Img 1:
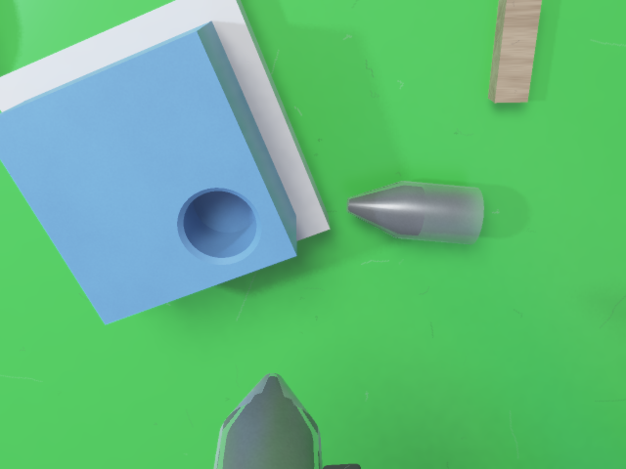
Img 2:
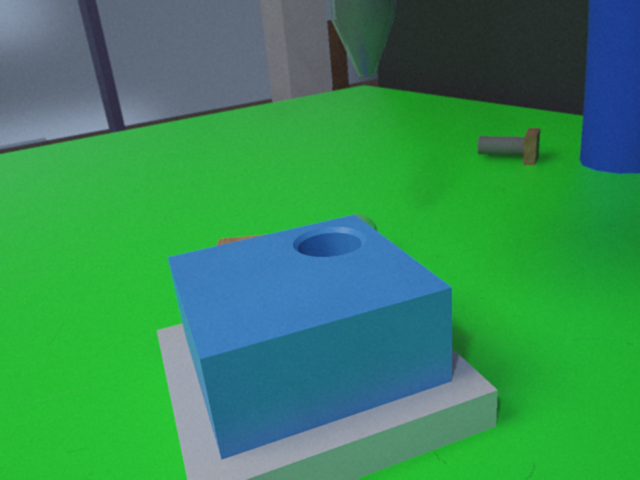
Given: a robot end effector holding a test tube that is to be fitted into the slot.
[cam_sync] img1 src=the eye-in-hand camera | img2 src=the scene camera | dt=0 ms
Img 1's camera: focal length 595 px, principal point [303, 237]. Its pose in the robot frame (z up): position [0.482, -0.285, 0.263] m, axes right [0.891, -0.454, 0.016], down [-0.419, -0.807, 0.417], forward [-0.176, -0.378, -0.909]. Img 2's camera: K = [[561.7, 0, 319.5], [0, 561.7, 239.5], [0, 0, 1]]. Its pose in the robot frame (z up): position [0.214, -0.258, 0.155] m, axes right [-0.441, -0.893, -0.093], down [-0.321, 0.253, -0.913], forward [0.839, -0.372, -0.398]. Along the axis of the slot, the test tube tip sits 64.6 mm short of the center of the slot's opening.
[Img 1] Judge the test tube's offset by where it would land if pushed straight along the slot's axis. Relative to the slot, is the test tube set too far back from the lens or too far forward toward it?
Too far back from the lens, 17 mm.
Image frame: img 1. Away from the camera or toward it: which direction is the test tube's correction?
Toward the camera.
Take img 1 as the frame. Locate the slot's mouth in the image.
[219, 227]
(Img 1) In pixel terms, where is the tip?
[272, 382]
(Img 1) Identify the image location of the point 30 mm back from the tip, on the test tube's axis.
[268, 459]
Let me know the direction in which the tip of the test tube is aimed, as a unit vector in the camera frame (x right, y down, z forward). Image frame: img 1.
[-0.02, -0.42, 0.91]
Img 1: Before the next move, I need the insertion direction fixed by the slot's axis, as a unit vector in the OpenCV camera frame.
[-0.02, -0.42, 0.91]
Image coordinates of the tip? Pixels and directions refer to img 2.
[366, 76]
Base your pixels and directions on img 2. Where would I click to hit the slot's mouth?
[329, 241]
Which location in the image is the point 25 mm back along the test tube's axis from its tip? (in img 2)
[363, 12]
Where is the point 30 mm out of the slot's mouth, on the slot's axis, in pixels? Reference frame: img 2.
[323, 174]
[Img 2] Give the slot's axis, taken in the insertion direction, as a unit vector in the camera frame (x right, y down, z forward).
[0.09, 0.91, 0.40]
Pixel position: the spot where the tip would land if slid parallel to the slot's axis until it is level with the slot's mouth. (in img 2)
[375, 218]
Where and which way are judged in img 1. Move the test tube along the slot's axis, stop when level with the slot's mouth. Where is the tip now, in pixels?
[277, 277]
